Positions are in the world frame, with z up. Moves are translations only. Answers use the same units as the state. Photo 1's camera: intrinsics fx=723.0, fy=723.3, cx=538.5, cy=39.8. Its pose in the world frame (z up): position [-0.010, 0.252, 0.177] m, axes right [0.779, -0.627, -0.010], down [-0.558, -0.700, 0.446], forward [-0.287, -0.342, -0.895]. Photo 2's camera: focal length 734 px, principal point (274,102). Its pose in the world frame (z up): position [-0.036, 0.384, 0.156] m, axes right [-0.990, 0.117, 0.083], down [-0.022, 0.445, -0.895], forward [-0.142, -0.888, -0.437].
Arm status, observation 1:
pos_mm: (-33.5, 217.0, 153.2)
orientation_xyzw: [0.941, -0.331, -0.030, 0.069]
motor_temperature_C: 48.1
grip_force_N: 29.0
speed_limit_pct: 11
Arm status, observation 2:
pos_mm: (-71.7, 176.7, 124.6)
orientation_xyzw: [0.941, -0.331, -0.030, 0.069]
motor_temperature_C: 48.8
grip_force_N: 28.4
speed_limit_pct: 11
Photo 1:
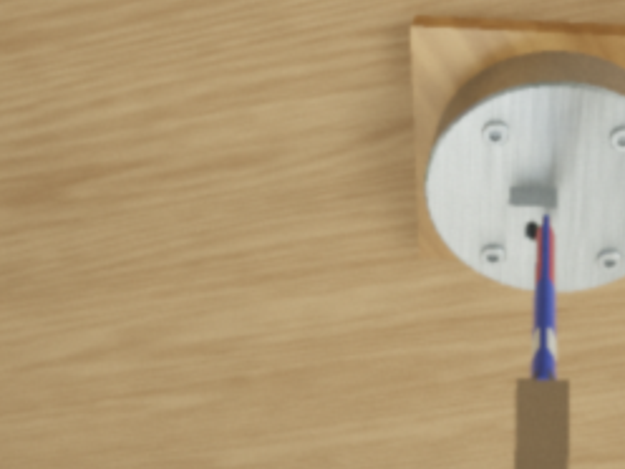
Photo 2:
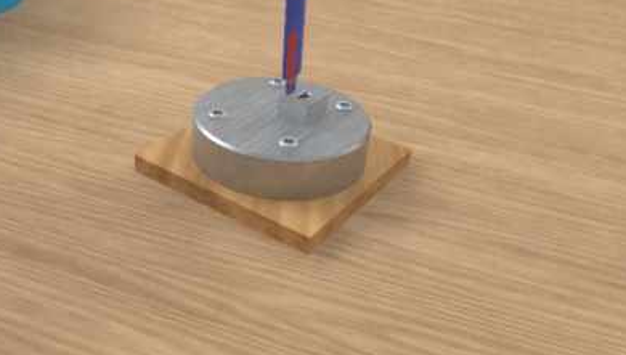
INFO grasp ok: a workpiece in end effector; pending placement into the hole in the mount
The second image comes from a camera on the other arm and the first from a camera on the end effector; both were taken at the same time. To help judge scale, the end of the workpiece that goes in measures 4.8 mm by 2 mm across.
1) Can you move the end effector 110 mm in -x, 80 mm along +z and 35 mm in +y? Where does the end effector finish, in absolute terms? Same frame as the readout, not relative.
(-181.7, 211.7, 204.6)

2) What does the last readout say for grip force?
28.4 N

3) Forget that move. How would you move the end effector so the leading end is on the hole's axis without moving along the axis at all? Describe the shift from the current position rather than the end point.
(-4.9, -1.1, 0.0)
